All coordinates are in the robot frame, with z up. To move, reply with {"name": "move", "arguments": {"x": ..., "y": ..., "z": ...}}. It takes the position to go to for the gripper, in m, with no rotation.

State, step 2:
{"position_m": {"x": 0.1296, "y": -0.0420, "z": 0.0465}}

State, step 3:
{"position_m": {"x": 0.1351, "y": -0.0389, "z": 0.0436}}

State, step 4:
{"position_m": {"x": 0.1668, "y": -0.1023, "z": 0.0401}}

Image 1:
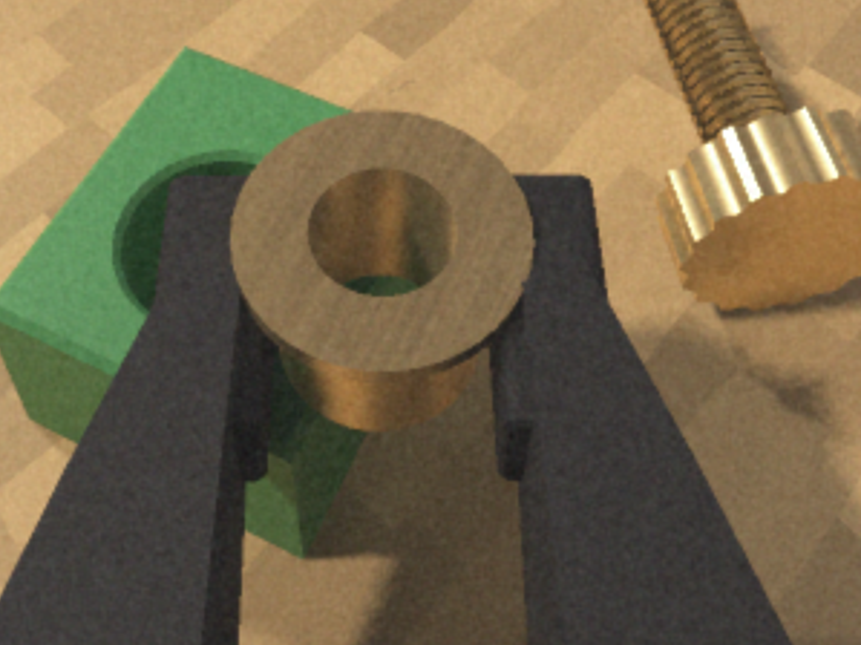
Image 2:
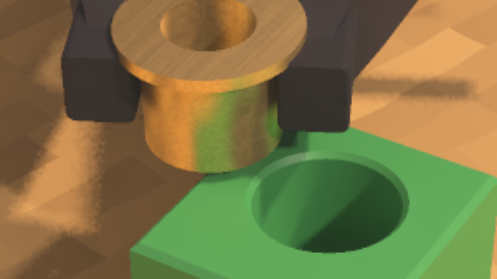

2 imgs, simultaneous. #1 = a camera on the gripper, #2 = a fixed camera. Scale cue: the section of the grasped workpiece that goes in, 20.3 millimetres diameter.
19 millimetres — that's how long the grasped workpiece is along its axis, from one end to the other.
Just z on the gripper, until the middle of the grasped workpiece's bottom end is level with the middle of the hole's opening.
{"name": "move", "arguments": {"x": 0.1668, "y": -0.1023, "z": 0.0380}}
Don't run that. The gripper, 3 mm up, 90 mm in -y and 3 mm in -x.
{"name": "move", "arguments": {"x": 0.1638, "y": -0.1923, "z": 0.0431}}
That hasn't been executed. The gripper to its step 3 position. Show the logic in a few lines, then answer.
Now at {"x": 0.1668, "y": -0.1023, "z": 0.0401}
Move by {"x": -0.0317, "y": 0.0634, "z": 0.0035}
x: 0.1668 - 0.0317 = 0.1351
y: -0.1023 + 0.0634 = -0.0389
z: 0.0401 + 0.0035 = 0.0436
So: {"name": "move", "arguments": {"x": 0.1351, "y": -0.0389, "z": 0.0436}}
